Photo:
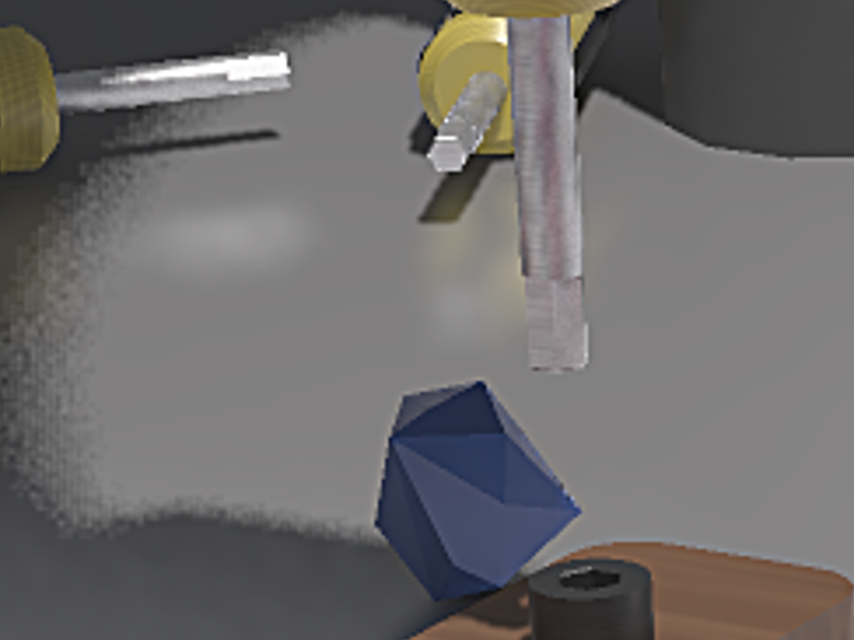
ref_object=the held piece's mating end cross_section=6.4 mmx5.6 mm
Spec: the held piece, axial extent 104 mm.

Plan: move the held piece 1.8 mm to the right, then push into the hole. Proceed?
Yes. It's already straight, so go ahead.
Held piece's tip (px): (559, 364)
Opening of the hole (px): (589, 578)
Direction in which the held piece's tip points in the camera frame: [0.00, 0.94, 0.34]
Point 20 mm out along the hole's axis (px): (578, 395)
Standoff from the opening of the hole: 23.4 mm
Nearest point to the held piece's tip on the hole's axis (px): (576, 364)
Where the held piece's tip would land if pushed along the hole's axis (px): (572, 578)
